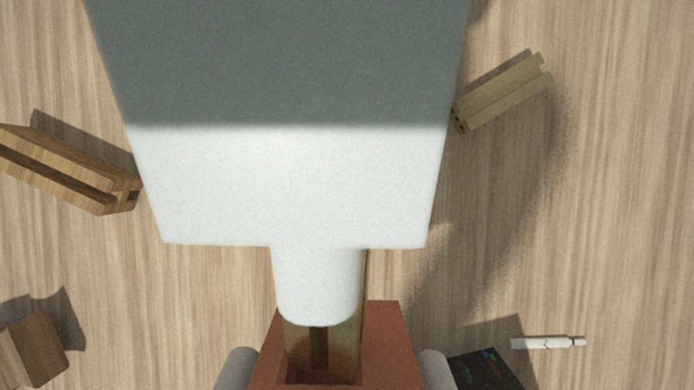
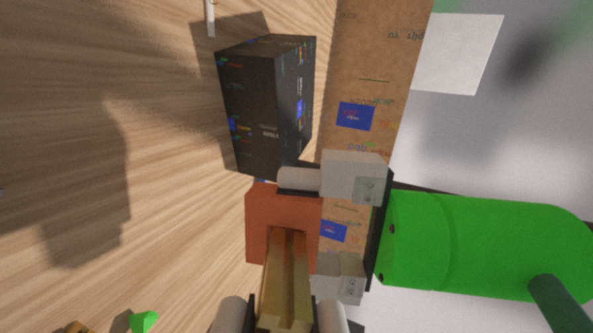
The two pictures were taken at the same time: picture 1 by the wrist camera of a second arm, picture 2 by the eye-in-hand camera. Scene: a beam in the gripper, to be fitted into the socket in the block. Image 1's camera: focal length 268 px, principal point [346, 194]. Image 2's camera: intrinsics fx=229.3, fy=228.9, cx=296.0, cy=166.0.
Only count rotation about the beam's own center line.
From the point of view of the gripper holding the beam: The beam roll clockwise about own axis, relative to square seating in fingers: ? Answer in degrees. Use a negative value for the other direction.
+13

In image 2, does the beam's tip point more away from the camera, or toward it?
Away
